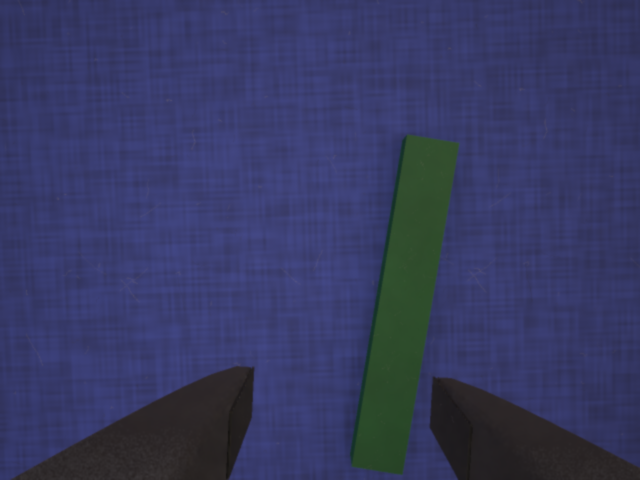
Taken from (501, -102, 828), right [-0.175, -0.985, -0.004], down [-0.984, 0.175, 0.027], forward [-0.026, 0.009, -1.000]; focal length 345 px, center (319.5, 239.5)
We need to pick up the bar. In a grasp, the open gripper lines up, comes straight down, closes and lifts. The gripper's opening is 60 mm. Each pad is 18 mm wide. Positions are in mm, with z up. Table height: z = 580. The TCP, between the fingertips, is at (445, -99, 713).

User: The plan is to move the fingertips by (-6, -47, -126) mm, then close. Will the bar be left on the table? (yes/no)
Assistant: no

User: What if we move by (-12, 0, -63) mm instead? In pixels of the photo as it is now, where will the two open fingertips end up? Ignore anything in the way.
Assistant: (281, 357) and (396, 364)

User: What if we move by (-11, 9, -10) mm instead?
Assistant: (241, 411) and (404, 420)
